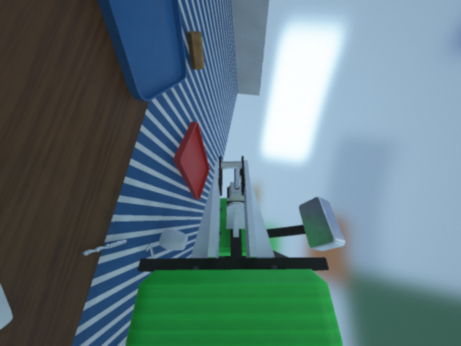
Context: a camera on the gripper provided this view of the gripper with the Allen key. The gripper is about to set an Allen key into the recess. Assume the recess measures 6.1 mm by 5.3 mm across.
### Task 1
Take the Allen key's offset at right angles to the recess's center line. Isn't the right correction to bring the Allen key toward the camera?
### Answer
No

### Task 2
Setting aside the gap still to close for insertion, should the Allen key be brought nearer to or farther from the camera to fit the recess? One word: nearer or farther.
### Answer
farther
